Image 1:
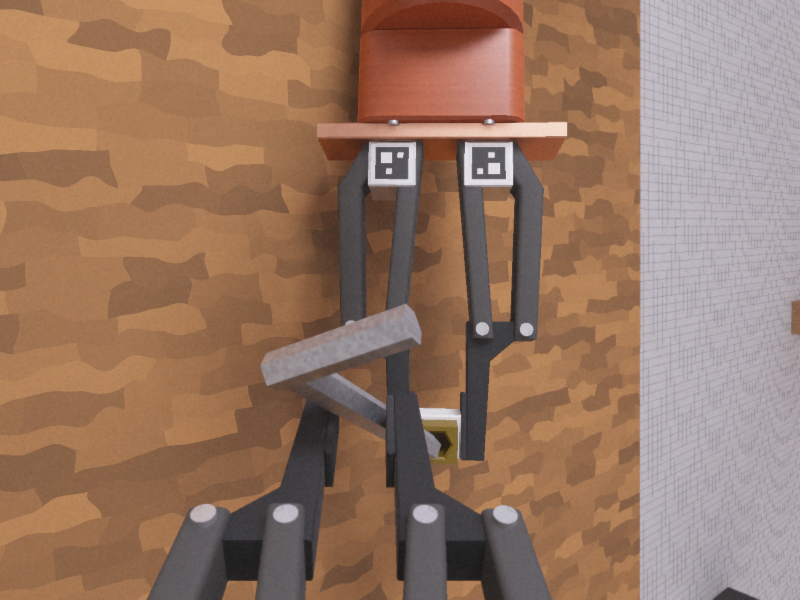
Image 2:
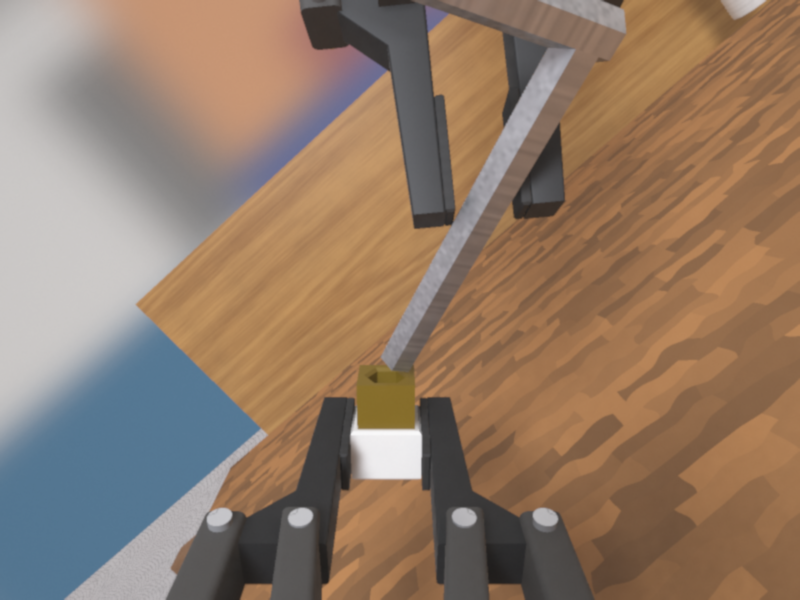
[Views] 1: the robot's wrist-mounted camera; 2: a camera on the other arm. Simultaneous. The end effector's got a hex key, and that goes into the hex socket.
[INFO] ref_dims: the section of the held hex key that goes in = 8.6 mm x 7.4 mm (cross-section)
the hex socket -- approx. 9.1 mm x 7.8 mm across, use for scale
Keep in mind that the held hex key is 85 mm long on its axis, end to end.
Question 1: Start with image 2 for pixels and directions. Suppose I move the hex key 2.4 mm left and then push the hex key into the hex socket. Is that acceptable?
No. Tilt the hex key's back end 21° left and 27° farther from the camera, pivoting on its leading end. Turn it 17° clockwise, as seen from its back end. Then make that move, and slide it straight in.
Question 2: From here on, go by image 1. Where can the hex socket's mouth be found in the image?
(436, 445)
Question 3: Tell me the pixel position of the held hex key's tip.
(429, 448)
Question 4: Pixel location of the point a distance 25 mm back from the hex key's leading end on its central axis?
(397, 429)
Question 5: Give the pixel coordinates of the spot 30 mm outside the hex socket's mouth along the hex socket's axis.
(437, 472)
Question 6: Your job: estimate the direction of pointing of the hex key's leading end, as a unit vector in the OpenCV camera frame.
[0.40, 0.41, 0.82]
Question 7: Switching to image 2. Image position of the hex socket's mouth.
(386, 374)
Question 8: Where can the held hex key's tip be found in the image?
(396, 360)
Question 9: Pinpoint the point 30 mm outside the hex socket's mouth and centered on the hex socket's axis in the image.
(385, 251)
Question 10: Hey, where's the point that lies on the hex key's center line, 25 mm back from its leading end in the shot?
(438, 286)
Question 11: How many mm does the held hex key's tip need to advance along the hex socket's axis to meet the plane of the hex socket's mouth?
3.7 mm
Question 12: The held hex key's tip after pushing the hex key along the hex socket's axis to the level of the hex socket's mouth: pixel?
(396, 374)
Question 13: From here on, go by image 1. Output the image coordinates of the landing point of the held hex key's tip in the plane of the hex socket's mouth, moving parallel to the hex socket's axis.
(429, 445)
